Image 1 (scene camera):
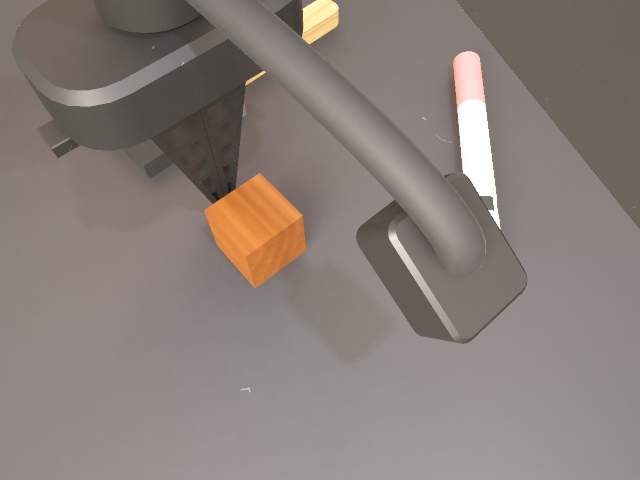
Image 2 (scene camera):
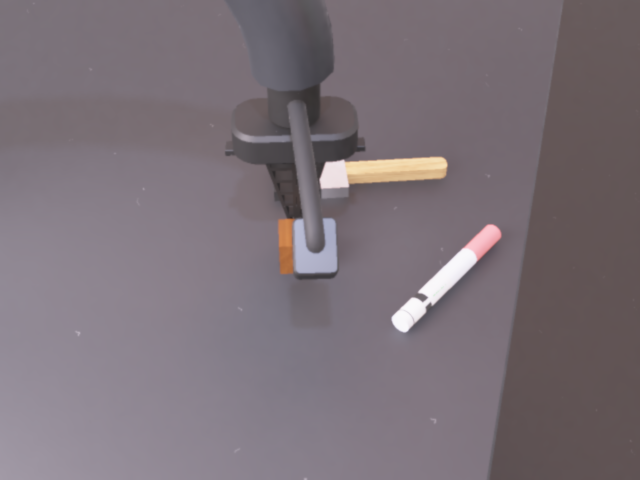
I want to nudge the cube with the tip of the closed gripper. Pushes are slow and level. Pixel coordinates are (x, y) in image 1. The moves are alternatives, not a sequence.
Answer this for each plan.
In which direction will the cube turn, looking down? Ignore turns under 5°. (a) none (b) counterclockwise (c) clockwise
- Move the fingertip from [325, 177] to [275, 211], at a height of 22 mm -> a
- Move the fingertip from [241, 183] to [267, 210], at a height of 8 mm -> c
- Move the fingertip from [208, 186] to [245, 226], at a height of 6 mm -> a
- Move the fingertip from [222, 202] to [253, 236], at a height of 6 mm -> a
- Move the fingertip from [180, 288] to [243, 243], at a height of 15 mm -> a
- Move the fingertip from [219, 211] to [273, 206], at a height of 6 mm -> c
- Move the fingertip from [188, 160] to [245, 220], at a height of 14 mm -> a
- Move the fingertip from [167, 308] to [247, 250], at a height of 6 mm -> a
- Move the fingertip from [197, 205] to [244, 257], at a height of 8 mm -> b
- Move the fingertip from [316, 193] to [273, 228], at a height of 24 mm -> c
